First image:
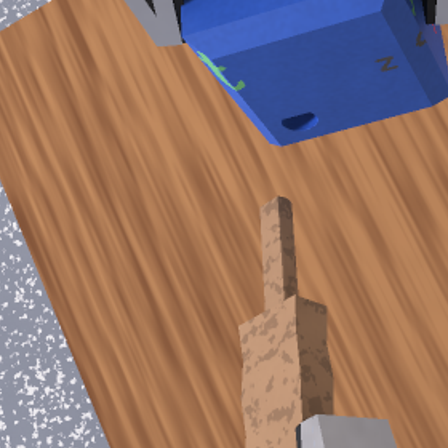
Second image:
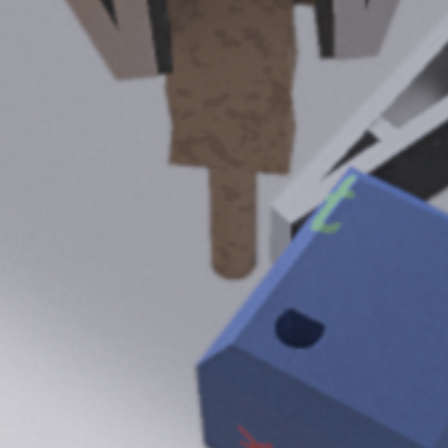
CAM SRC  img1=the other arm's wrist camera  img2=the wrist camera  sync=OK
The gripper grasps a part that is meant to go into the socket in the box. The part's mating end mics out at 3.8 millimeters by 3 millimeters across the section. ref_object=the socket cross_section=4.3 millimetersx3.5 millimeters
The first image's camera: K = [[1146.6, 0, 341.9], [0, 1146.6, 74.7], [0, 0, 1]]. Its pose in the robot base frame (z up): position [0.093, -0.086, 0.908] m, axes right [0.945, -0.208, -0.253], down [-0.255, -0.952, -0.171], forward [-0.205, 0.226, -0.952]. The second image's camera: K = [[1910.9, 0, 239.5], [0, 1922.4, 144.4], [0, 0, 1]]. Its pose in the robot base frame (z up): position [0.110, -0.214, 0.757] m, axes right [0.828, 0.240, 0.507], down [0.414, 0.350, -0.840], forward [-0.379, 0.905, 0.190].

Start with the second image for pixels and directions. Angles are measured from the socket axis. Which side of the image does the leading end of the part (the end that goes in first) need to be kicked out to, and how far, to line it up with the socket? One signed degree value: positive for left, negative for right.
-2°
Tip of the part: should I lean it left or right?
Right.
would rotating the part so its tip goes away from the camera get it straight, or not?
yes
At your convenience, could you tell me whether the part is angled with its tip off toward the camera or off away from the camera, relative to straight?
Toward
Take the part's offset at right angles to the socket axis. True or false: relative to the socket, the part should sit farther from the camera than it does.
False
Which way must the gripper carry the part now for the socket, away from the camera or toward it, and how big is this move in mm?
Toward the camera, 0.8 mm.
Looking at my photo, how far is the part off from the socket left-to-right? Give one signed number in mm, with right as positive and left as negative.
-5.2 mm
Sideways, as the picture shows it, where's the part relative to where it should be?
Too far left
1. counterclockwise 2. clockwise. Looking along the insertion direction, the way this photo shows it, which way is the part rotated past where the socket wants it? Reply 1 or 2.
1
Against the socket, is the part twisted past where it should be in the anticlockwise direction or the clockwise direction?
anticlockwise
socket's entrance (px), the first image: [299, 121]
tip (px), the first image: [275, 204]
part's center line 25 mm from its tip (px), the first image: [288, 410]
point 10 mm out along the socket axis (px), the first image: [306, 195]
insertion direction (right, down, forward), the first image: [-0.10, -0.83, 0.56]
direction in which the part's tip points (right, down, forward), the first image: [-0.09, -0.79, 0.60]
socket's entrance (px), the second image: [299, 327]
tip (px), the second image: [233, 263]
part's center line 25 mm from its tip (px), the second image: [231, 47]
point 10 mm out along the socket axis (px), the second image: [297, 258]
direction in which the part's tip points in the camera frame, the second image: [0.00, 0.67, 0.75]
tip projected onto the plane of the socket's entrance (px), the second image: [238, 323]
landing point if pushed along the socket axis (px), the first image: [270, 140]
